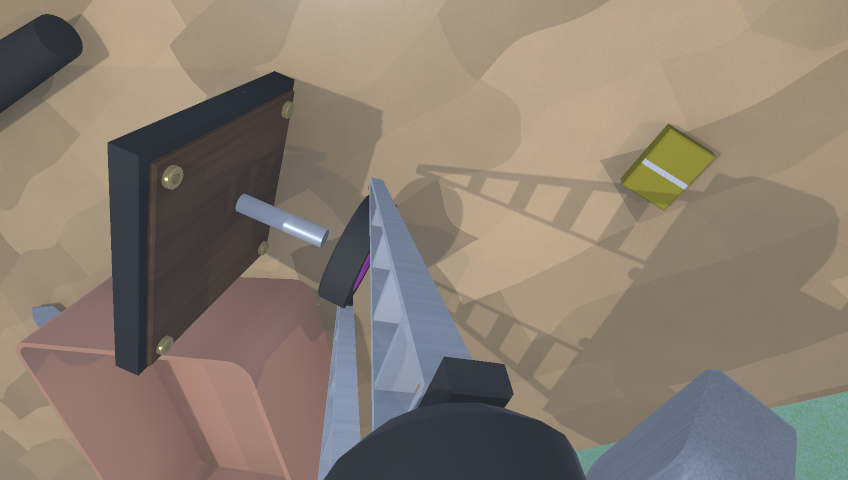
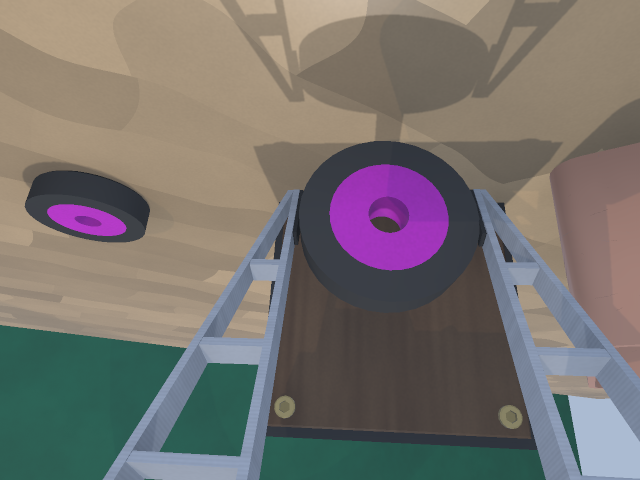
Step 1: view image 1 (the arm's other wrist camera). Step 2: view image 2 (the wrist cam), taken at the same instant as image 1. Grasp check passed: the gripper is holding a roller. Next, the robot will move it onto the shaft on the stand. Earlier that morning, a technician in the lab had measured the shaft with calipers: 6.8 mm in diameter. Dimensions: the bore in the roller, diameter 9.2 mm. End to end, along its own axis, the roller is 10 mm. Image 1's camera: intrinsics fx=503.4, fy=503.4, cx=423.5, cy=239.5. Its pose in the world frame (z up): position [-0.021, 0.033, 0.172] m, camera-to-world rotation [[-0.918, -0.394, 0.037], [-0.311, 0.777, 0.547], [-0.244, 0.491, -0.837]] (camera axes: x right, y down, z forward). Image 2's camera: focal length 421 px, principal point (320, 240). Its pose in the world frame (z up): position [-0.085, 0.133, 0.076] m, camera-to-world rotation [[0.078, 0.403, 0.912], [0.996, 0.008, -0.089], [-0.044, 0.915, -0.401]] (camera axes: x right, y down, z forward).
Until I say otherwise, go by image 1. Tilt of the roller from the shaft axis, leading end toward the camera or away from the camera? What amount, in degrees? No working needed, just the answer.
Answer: toward, 3°
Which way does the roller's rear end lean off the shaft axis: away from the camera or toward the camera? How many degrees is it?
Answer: away, 3°
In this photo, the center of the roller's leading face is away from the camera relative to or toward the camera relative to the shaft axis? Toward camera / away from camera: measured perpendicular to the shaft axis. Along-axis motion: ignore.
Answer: toward
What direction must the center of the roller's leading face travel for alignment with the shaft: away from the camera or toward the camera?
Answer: away
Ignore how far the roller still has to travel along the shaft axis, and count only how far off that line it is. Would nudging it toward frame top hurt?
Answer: Yes
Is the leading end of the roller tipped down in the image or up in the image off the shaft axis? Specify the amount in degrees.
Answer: up, 3°
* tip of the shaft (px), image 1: (324, 238)
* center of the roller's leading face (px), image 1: (345, 243)
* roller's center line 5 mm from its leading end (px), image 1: (358, 250)
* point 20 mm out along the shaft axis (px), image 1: (376, 261)
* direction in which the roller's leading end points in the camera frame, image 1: [-0.89, -0.45, -0.01]
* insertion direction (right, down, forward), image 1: [-0.92, -0.39, 0.04]
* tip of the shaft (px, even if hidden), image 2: (387, 245)
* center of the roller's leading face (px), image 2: (382, 232)
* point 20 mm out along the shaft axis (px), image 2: (393, 209)
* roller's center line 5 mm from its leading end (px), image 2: (385, 223)
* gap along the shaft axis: 7.7 mm
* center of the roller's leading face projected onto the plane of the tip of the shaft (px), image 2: (381, 245)
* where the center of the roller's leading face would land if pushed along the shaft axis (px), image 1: (325, 235)
